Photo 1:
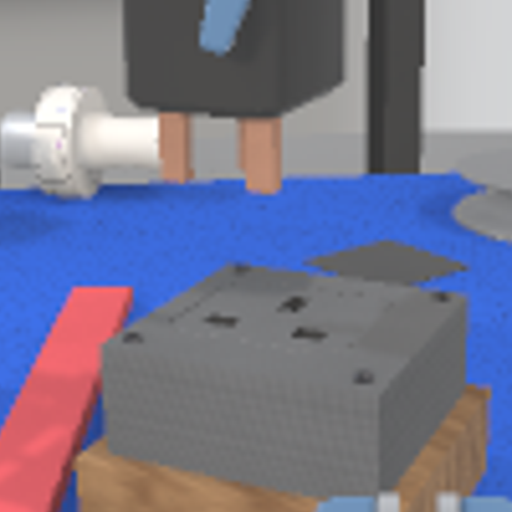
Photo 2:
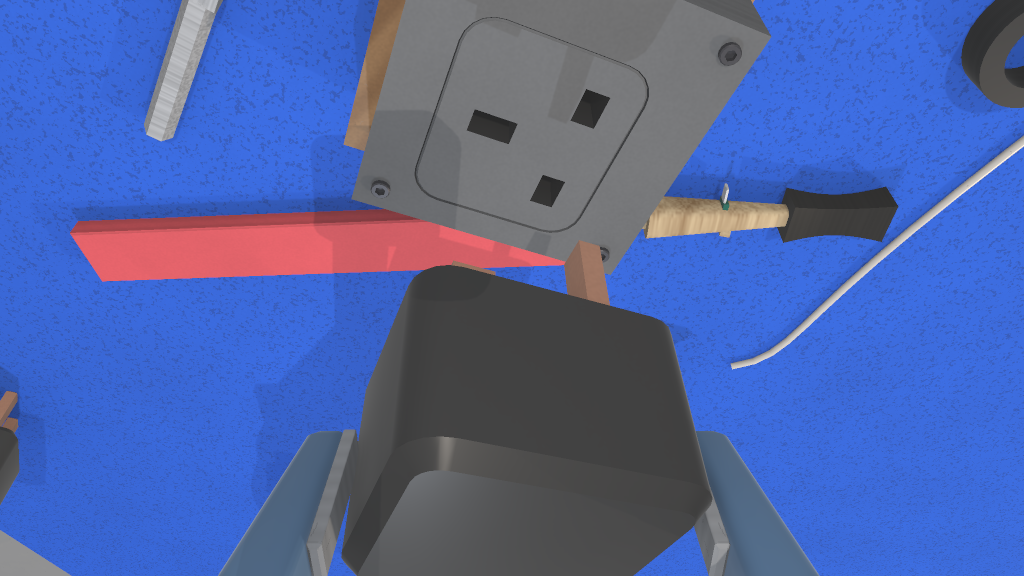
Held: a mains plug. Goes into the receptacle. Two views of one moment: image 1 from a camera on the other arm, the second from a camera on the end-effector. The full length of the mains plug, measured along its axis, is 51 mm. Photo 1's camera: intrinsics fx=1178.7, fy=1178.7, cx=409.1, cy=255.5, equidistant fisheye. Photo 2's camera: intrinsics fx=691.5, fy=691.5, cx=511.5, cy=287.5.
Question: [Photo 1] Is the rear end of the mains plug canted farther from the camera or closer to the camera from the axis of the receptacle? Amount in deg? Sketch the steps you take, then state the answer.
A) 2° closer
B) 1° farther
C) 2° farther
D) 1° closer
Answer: If it were straight, the mains plug would be seen about 76° from end-on
It's seen about 74° from end-on
Its rear end leans 76 - 74 = 2° closer to the camera, so its tip points farther from the camera
Answer: A
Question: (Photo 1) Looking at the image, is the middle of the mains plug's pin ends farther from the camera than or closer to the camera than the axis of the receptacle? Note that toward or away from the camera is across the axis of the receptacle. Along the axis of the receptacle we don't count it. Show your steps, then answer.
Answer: Photo 1: tip at (239, 175), receptacle at (281, 314)
Photo 2: tip at (509, 281), receptacle at (525, 138)
Let g be the gap along the axis, d the offset away from photo 1's camera, and s the offset to the right in photo 1
s ≈ -9.5 mm
In photo 1 it looks 31.9 mm out along the axis: 0.94 g + 0.35 d + 0.01 s = 31.9
In photo 2 it looks -3.4 mm across the axis (right is positive): -1.0 d - 0.06 s = -3.4
Solving: g = 32.6 mm, d = 4.0 mm
Answer: farther
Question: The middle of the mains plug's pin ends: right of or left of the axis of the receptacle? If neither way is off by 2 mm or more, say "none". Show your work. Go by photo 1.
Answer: Tip at (239, 175), receptacle at (281, 314)
Gap along the axis ≈ 32.6 mm
Pushed straight in, it lands at (241, 308)
Its miss has a component of 40.2 px left
Scale that way ≈ 4.23 px/mm
Offset = 40.2 / 4.23 = 9.5 mm
Answer: left
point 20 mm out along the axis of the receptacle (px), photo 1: (281, 232)
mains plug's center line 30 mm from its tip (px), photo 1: (237, 46)
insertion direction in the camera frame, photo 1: [-0.03, 0.95, 0.30]
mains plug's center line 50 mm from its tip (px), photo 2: (518, 543)
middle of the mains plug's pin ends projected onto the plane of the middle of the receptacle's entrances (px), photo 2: (510, 177)
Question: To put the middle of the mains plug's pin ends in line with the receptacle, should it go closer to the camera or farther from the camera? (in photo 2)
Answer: closer
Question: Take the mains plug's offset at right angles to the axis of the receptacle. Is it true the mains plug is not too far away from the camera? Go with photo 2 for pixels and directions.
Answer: No
